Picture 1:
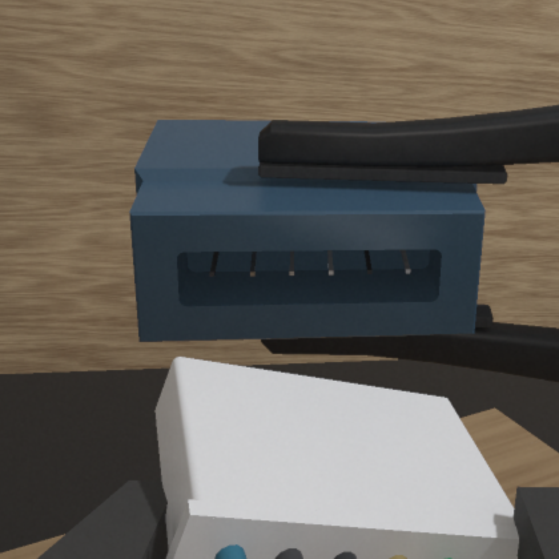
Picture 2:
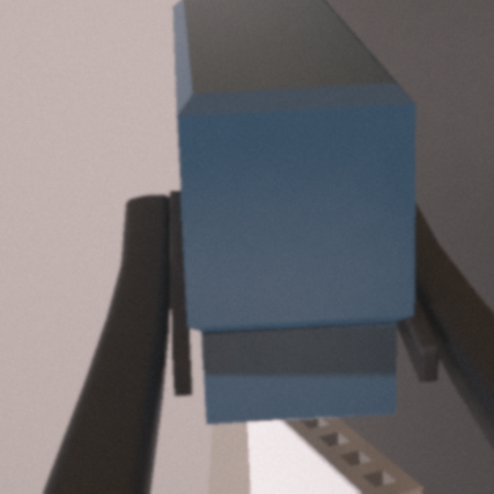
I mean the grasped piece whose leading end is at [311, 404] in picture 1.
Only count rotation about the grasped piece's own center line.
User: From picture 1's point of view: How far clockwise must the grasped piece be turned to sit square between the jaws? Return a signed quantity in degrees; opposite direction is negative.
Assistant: -19.4
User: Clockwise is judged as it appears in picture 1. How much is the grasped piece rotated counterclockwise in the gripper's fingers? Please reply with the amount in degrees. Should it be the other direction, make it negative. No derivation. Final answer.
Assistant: -19.4
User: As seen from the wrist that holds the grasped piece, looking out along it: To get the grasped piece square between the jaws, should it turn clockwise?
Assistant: No
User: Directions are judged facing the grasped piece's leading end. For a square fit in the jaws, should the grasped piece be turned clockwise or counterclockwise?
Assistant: Clockwise
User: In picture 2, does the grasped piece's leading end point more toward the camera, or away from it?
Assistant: Toward
